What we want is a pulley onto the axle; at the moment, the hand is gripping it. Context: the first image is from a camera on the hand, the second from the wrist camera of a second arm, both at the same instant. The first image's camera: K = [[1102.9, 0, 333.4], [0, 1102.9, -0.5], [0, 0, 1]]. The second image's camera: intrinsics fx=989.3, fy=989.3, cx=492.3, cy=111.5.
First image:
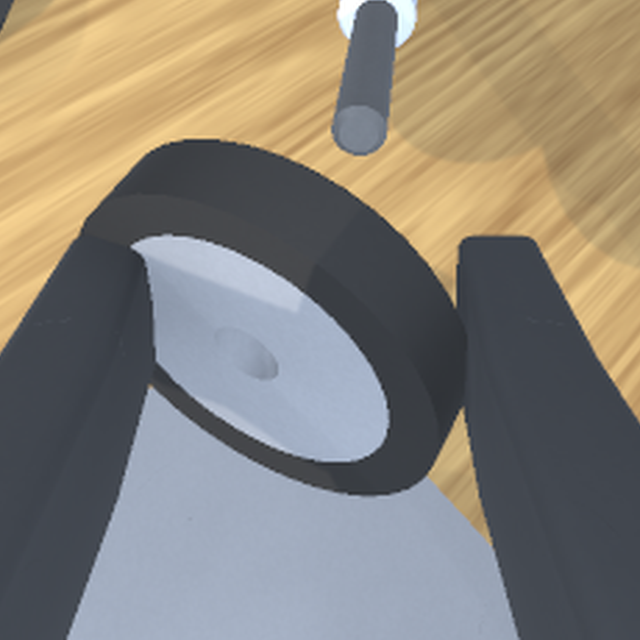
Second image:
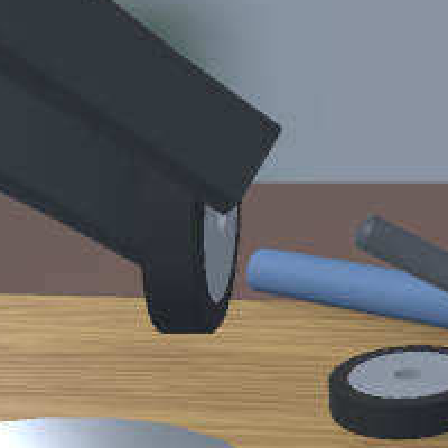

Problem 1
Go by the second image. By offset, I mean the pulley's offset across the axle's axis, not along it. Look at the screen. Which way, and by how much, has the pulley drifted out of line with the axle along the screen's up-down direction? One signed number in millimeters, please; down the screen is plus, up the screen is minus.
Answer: +10.2 mm
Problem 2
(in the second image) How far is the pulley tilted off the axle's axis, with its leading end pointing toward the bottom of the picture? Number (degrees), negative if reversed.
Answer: -26
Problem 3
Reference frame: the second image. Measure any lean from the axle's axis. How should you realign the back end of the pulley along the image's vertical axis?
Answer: Tilt it up
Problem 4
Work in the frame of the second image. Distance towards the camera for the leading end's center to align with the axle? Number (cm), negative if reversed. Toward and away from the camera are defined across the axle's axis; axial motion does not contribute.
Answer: +0.26
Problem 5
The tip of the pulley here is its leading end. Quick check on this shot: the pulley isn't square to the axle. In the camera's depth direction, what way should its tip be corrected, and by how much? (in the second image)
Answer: Away from the camera, 15°
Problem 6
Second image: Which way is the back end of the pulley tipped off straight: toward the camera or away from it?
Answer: The back end is tipped away from the camera.
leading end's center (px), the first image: [290, 289]
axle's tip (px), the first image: [358, 134]
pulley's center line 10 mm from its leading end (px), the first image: [247, 352]
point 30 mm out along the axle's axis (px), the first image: [341, 247]
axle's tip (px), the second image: [361, 228]
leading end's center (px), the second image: [222, 213]
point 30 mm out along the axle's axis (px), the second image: [234, 163]
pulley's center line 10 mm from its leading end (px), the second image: [173, 212]
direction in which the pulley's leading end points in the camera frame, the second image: [1.00, 0.02, 0.09]
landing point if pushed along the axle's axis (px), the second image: [336, 269]
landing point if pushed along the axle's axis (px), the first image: [313, 183]
